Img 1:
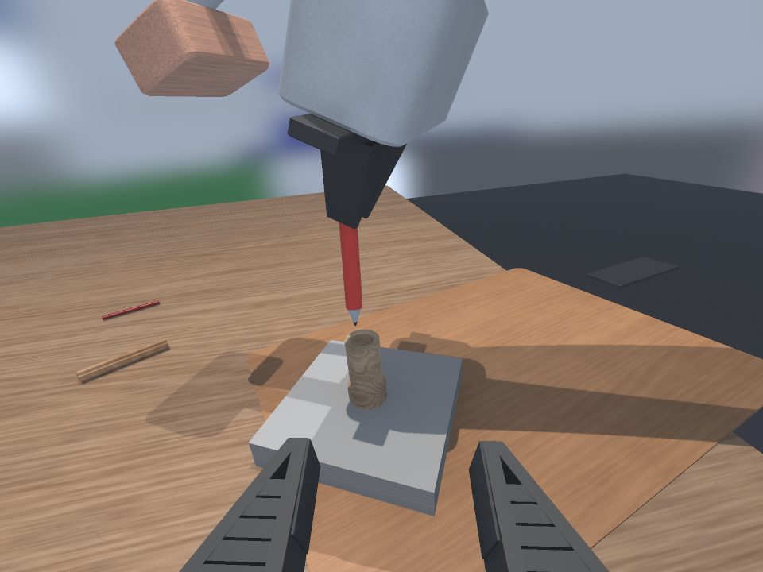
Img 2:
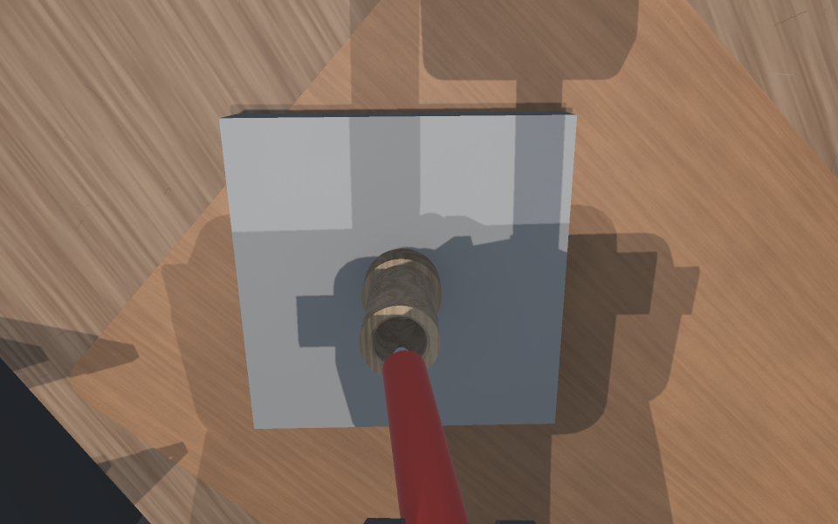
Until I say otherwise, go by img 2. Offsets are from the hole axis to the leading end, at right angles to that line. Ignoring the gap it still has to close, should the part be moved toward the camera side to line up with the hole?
No
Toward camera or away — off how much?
3.3 mm toward the camera.
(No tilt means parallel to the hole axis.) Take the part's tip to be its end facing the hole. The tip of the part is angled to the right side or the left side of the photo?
It is angled to the left side.
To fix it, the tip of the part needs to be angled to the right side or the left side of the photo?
It needs to be angled to the right side.
